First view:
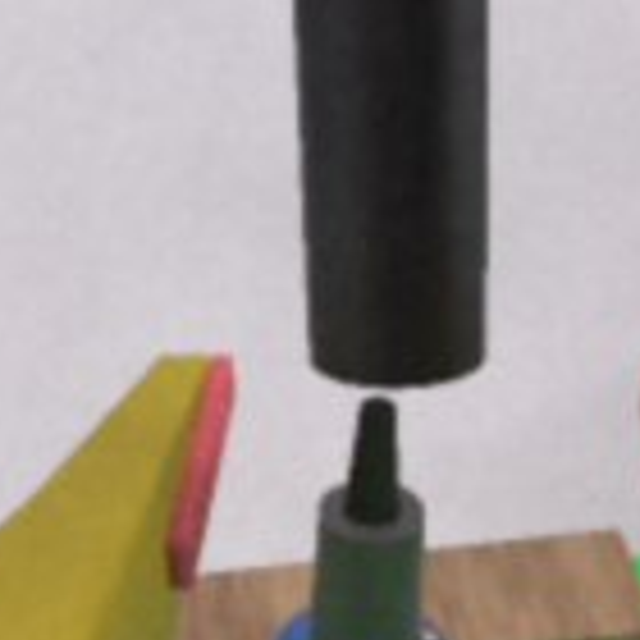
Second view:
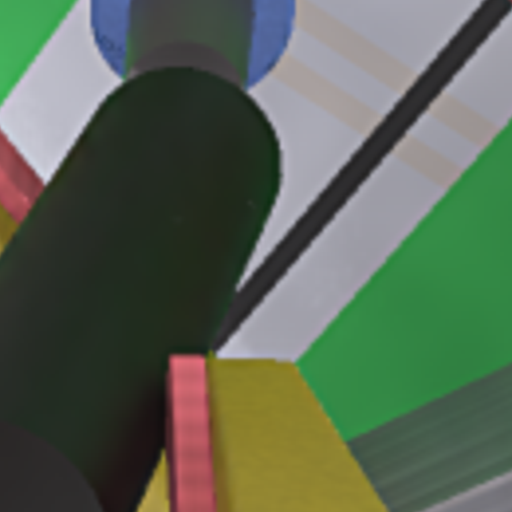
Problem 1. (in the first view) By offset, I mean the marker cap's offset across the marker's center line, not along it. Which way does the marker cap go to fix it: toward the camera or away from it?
Toward the camera, 1.1 mm.
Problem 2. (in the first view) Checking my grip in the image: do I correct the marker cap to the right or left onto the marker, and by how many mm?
Left, 1.4 mm
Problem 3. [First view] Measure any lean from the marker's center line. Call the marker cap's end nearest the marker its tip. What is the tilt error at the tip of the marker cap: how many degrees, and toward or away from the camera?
9° toward the camera
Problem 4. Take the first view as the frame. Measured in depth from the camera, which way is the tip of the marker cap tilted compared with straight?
Toward the camera
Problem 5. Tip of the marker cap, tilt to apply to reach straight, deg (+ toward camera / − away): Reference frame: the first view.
-9°
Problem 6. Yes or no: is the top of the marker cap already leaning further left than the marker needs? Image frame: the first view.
yes
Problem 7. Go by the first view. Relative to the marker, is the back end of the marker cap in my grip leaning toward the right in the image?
No
